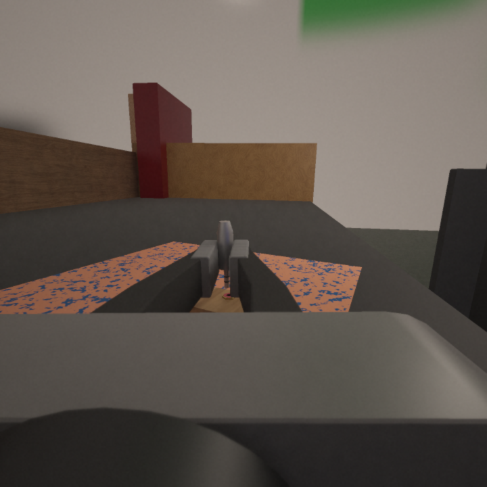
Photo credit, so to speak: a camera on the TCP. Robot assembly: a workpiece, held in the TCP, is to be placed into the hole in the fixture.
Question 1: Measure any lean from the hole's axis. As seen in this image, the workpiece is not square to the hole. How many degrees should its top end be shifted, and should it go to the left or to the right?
2 degrees, to the right
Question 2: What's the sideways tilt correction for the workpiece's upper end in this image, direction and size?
Right, 2°
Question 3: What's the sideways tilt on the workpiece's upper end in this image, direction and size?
Left, 2°
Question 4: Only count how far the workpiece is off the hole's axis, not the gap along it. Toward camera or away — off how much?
6.2 mm toward the camera.
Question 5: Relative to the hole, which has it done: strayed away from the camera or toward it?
toward
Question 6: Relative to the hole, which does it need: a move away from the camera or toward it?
away
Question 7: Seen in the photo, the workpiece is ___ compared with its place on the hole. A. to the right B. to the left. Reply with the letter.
B
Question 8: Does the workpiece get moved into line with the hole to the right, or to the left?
right
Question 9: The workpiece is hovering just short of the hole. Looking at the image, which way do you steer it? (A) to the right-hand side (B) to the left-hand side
A
